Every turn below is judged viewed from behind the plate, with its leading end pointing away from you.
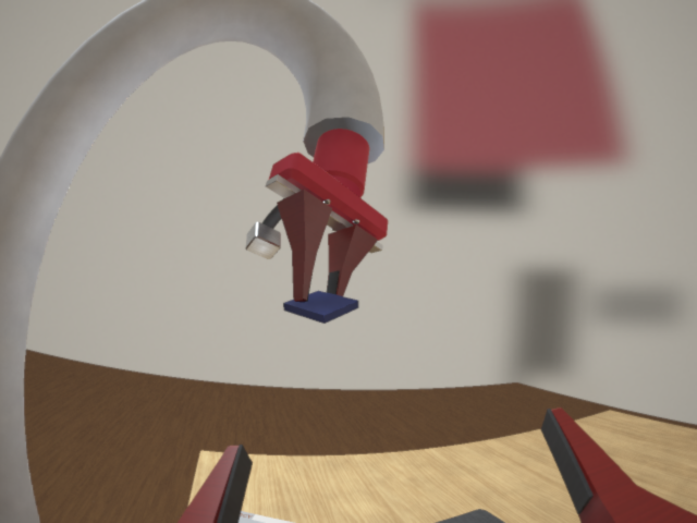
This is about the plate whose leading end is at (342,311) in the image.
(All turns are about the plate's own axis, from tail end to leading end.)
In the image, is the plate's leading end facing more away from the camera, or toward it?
Toward

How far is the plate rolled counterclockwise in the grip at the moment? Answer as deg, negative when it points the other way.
-32

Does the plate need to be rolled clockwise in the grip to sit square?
No
